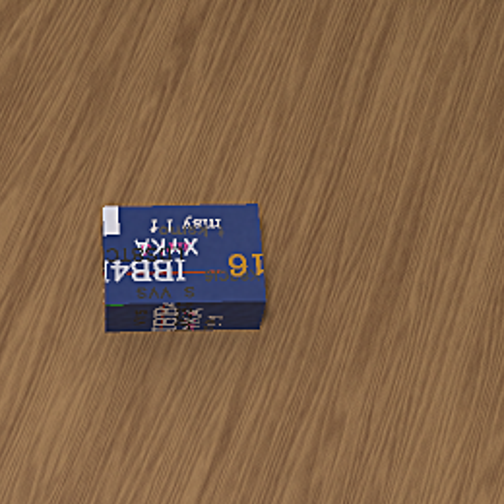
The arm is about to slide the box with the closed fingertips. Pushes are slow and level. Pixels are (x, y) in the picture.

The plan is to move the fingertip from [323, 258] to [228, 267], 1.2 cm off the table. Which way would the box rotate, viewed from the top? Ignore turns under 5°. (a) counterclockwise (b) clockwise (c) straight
c
